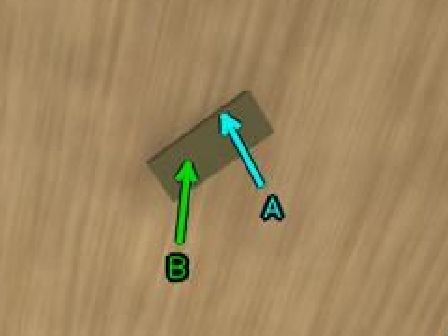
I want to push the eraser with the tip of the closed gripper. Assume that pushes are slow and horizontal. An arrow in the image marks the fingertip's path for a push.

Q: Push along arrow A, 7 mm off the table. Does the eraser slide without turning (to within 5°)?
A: No.
